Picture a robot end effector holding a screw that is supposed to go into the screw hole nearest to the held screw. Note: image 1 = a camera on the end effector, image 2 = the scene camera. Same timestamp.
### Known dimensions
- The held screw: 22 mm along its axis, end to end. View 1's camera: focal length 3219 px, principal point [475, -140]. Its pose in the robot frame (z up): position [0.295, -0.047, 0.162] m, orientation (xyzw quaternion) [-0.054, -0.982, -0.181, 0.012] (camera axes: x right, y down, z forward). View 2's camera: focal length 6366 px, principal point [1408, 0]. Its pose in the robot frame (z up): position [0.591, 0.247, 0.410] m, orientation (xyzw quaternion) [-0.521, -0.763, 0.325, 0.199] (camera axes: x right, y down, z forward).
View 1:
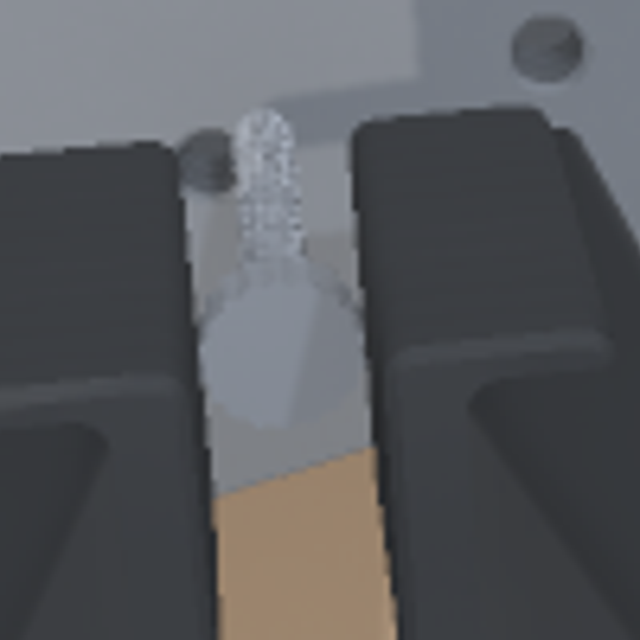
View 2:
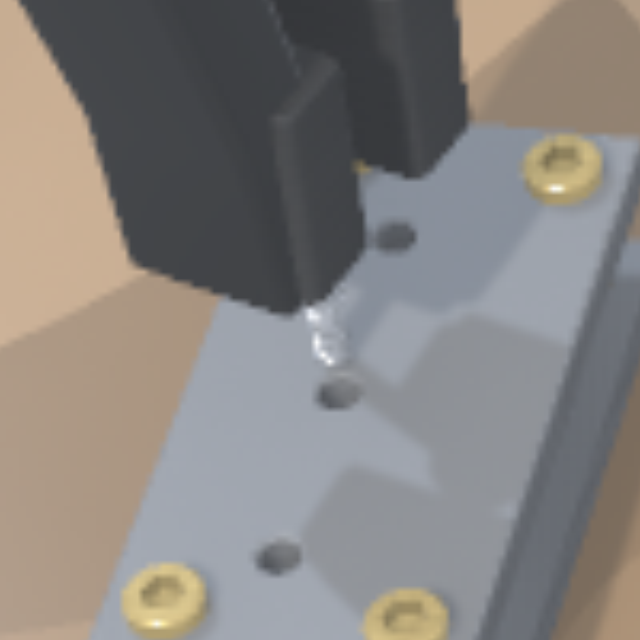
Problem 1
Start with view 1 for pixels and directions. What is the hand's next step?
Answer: Tilt the screw's tail end 3 deg left, pivoting on its leading end. Move the screw 2.4 mm left and 2.3 mm farther from the camera. Then guide it straight in.
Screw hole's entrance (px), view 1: [211, 166]
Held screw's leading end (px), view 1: [262, 136]
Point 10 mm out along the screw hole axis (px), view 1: [204, 261]
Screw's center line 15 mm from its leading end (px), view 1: [275, 281]
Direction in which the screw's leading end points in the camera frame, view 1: [-0.10, -0.35, 0.93]
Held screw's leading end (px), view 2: [333, 353]
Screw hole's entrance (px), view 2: [338, 391]
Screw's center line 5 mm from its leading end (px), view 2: [326, 310]
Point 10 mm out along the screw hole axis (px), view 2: [319, 310]
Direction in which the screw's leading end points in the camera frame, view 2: [0.01, 0.74, 0.67]
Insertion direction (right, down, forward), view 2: [0.03, 0.70, 0.71]
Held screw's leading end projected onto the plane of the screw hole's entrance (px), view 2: [335, 361]
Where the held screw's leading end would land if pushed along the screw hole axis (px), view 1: [262, 126]

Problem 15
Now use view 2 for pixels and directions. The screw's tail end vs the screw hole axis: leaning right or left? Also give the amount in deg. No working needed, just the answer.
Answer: 2 deg right
